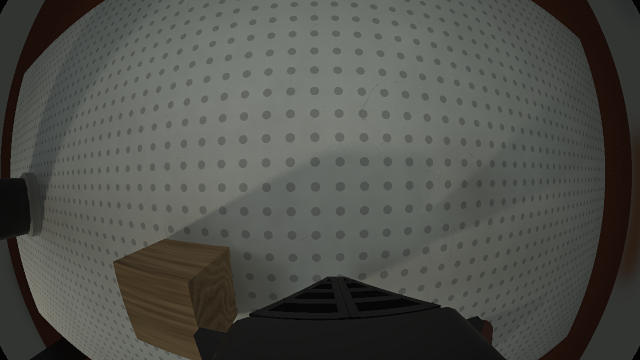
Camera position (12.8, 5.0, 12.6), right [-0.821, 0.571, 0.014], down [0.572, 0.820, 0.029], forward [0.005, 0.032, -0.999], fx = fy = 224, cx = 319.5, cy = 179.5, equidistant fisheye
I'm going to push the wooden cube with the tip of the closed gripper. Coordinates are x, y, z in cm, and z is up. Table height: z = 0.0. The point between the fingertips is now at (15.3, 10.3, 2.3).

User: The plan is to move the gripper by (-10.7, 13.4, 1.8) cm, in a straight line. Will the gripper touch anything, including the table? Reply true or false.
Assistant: false

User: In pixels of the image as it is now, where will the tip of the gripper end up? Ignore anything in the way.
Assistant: (540, 313)

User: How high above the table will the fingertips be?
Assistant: 4.1 cm
